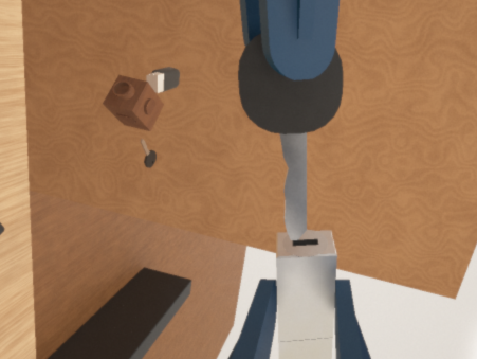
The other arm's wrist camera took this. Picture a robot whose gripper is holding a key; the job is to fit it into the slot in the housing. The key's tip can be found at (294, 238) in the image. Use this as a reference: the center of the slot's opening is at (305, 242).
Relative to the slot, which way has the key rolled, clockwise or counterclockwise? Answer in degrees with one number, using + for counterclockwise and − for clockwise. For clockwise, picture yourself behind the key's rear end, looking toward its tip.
2
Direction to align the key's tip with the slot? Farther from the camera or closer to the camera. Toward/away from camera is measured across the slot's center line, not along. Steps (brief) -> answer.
Tip at (294, 238), slot at (305, 242)
Gap along the axis ≈ 3.7 mm
Pushed straight in, it lands at (294, 249)
Its miss has a component of 6.9 px closer to the camera
Scale that way ≈ 2.25 px/mm
Offset = 6.9 / 2.25 = 3.1 mm
Answer: Farther
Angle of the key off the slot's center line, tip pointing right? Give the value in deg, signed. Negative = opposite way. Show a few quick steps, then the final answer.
Tip at (294, 238)
30 mm back along its center line: (292, 129)
If it were straight, that would be at (293, 131)
The difference has a component of 1.6 px left
At about 4.27 px/mm, that's 1.6 / 4.27 = 0.4 mm
Its rear end leans asin(0.4 / 30) = 1° that way, so its tip points right
Answer: 1
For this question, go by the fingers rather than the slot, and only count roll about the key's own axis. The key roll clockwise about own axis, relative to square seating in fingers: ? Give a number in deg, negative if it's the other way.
20
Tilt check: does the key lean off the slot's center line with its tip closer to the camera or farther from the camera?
Closer
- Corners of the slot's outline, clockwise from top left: (292, 240), (317, 239), (318, 244), (292, 246)
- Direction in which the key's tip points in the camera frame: [-0.02, 0.93, 0.36]
